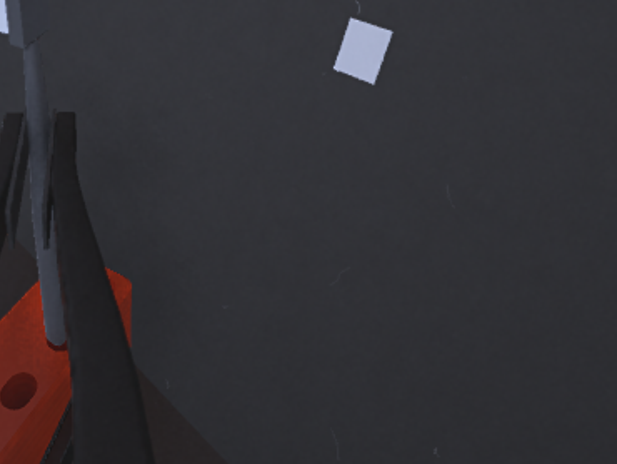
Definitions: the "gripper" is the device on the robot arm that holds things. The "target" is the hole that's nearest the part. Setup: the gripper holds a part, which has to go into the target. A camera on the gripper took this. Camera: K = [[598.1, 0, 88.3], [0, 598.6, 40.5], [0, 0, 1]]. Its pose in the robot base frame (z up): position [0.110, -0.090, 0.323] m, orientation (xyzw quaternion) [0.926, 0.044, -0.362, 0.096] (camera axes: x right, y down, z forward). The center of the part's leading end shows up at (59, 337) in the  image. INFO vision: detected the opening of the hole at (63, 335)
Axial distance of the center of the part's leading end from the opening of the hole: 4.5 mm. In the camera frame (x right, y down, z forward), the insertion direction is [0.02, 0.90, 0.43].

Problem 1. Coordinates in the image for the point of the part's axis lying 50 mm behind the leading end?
(48, 220)
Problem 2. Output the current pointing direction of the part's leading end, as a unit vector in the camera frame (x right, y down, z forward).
[0.04, 0.88, 0.46]
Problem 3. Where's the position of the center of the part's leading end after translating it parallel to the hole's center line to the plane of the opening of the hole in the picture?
(60, 347)
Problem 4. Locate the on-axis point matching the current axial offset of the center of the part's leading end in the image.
(62, 325)
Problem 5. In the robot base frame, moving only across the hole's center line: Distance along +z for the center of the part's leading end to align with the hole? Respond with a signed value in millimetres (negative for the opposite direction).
-3.7
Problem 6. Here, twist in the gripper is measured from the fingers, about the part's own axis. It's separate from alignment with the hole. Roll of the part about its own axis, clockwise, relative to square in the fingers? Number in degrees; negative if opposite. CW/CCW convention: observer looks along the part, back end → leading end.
+29
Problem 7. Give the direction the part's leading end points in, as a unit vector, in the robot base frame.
[-0.14, -0.96, -0.23]
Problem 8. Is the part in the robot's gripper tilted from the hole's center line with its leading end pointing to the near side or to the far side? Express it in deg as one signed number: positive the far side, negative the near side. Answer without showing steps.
+2
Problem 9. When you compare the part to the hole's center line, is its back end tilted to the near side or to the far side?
near side
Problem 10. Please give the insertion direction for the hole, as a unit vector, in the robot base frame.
[-0.13, -0.97, -0.18]
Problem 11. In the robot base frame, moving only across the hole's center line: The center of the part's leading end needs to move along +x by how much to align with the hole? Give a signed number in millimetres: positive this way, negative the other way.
-2.4
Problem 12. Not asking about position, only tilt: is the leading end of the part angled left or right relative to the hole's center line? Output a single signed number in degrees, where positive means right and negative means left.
+2
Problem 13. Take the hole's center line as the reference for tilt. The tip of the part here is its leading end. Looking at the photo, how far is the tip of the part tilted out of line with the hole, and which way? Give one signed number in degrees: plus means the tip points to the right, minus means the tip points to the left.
2°
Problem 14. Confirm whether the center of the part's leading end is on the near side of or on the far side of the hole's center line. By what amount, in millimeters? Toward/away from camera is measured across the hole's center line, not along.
near side, 4.4 mm
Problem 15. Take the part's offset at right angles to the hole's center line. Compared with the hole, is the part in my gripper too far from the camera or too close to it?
It's too close to the camera.
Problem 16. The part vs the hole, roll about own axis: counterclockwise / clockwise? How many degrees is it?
counterclockwise, 4°
